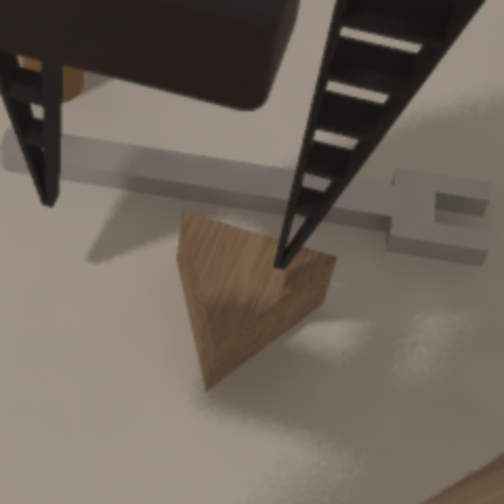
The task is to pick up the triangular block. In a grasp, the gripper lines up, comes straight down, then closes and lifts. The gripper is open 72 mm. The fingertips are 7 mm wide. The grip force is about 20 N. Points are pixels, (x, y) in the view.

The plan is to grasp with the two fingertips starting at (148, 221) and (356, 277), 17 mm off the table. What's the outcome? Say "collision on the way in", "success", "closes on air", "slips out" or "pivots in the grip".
success
